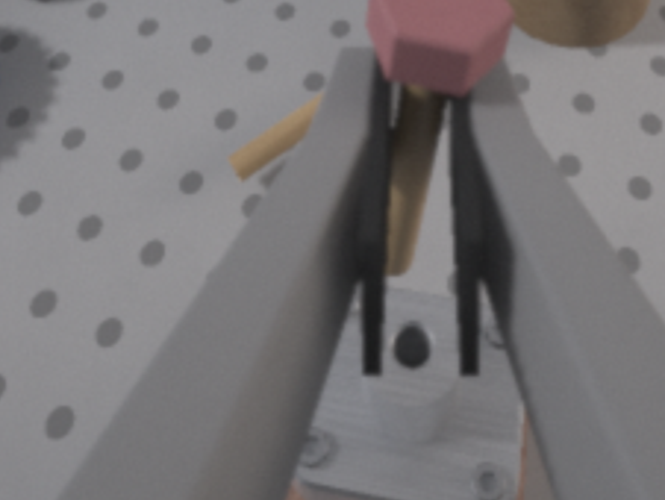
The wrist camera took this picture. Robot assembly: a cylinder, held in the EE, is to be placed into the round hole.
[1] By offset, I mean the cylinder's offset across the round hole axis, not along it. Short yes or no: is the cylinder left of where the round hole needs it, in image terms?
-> Yes

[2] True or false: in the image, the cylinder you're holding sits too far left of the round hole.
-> True

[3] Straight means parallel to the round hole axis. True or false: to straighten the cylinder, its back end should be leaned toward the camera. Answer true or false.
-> true

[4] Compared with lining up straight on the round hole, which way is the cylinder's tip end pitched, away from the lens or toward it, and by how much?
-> Toward the lens, 4°

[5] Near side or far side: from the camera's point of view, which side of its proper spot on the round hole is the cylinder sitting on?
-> Far side

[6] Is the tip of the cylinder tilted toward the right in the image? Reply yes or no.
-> no

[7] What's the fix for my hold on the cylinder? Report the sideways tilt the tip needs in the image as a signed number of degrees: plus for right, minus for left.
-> 7°

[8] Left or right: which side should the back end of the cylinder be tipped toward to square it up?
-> Left
